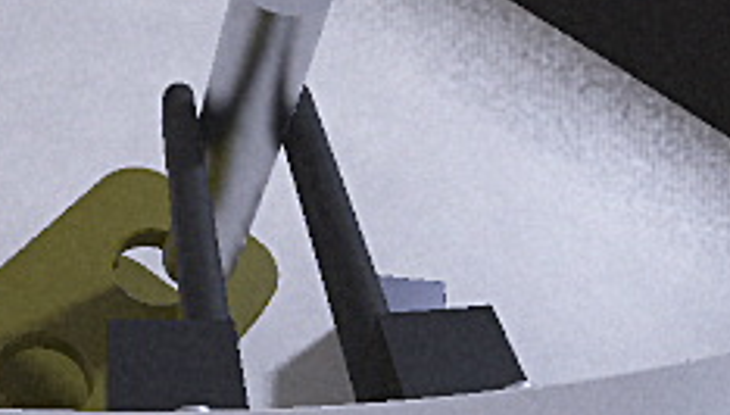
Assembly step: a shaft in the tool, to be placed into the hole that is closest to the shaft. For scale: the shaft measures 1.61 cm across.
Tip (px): (198, 260)
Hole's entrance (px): (155, 266)
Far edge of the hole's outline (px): (168, 234)
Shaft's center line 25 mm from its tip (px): (220, 193)
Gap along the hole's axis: 9.2 mm
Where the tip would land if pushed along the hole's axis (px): (189, 281)
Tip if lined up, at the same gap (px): (163, 244)

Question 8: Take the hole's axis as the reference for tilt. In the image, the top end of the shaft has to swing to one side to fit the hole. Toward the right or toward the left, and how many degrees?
Toward the right, 3°

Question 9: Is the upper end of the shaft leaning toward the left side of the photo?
Yes

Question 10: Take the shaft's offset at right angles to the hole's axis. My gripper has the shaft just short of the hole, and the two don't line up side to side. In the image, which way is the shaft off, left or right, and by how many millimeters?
Right, 8.4 mm
